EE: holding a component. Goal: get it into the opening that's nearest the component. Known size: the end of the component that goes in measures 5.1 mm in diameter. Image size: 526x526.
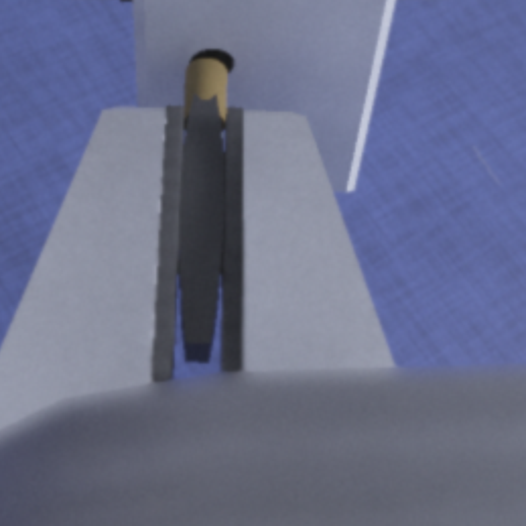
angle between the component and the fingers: 0 deg
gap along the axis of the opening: 1 mm
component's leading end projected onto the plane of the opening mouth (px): (205, 67)
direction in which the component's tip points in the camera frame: [0.00, -0.80, 0.60]
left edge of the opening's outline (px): (189, 64)
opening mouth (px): (212, 63)
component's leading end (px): (205, 71)
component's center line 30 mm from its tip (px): (199, 288)
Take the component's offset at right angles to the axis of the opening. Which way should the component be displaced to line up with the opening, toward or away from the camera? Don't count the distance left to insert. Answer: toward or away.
toward
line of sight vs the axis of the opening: 49 deg
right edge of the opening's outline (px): (234, 63)
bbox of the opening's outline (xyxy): [189, 48, 234, 78]
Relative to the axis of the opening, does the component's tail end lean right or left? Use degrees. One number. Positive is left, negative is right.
3
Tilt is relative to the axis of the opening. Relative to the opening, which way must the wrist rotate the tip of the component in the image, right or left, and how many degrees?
Left, 3 degrees
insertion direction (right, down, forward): [-0.05, -0.80, 0.60]
